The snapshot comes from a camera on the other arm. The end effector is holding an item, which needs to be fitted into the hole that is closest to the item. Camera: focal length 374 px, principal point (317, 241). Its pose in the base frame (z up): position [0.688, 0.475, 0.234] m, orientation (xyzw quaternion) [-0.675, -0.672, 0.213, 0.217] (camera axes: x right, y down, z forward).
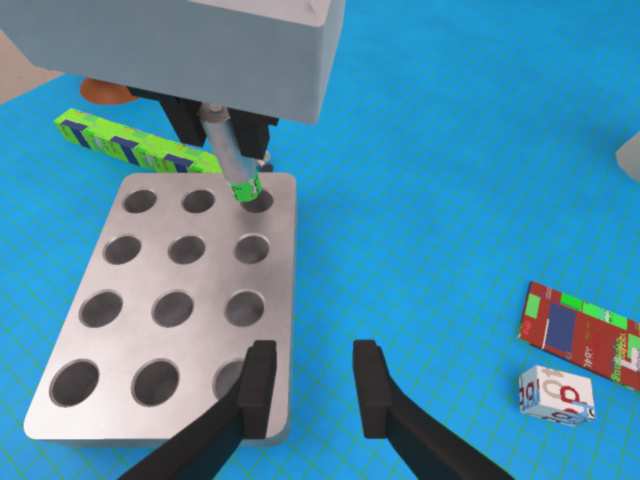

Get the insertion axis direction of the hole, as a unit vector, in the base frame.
[0.00, 0.00, -1.00]

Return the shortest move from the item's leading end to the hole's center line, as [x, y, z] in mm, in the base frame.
[-1.4, 5.8, 0.0]

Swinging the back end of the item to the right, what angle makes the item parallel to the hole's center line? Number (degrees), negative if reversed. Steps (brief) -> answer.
Bottom at (246, 189)
50 mm back along its center line: (227, 136)
If it were straight, that would be at (233, 129)
The difference has a component of 7.5 px to the left
At about 1.77 px/mm, that's 7.5 / 1.77 = 4.2 mm
Its back end leans asin(4.2 / 50) = 5° that way, so its bottom points to the right
Answer: 5

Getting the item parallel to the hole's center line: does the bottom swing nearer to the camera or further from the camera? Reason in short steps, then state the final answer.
If it were straight, the item would be seen about 44° from end-on
It's seen about 39° from end-on
Its back end leans 44 - 39 = 5° nearer to the camera, so its bottom points further from the camera
Answer: Nearer

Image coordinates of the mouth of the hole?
(257, 199)

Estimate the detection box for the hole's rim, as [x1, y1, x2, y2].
[241, 188, 272, 211]

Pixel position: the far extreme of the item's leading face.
(244, 177)

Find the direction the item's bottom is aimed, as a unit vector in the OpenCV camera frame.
[0.05, 0.48, 0.87]

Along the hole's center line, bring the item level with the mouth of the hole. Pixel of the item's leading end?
(249, 201)
